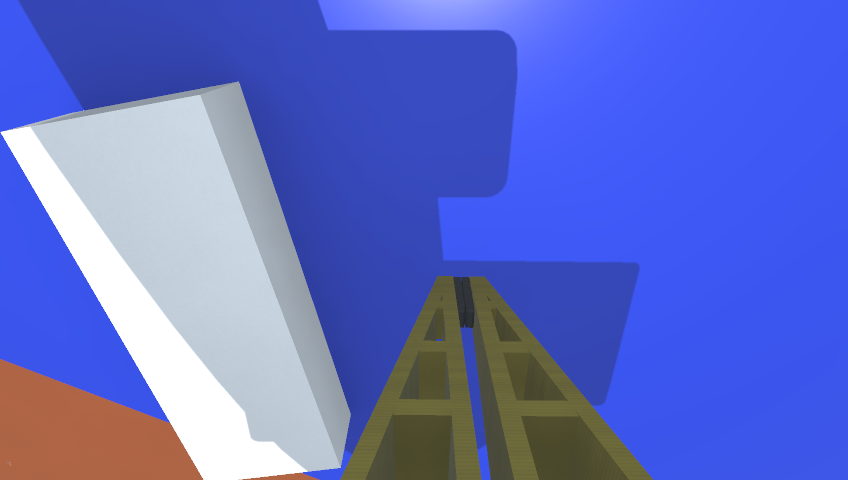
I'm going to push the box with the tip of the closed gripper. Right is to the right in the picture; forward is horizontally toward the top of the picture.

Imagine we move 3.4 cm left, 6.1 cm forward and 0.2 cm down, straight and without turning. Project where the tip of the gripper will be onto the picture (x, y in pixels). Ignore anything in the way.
(311, 33)

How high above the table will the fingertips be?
1.0 cm

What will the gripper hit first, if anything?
Nothing

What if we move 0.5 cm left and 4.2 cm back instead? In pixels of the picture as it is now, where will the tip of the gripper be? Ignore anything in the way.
(440, 400)

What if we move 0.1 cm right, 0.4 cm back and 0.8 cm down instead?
(460, 283)

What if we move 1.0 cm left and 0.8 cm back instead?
(423, 310)

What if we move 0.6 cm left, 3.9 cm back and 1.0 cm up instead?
(437, 419)
